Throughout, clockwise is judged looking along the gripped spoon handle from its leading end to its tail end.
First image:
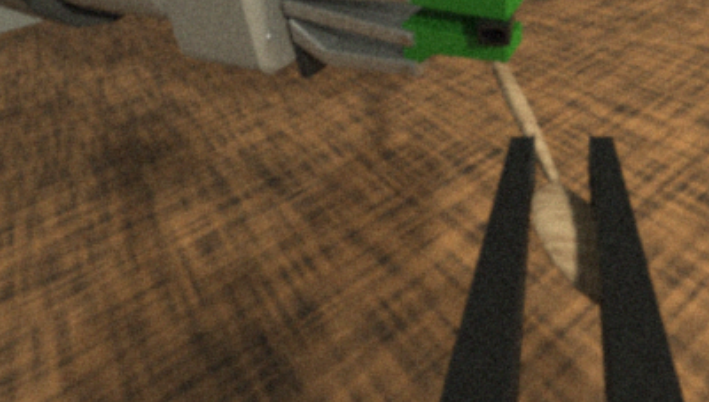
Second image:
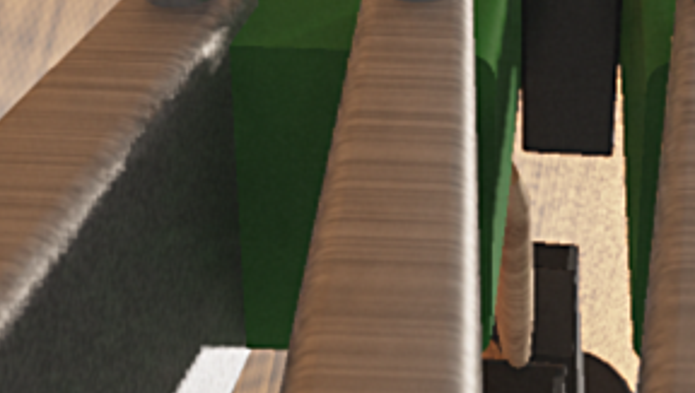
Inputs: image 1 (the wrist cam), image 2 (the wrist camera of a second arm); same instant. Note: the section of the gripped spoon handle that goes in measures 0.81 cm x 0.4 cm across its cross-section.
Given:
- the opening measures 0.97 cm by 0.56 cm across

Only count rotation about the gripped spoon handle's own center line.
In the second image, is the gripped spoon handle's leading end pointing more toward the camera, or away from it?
Toward
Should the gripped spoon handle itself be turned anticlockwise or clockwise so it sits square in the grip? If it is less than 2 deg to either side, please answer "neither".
Clockwise
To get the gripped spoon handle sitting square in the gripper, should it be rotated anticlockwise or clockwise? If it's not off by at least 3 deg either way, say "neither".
Clockwise
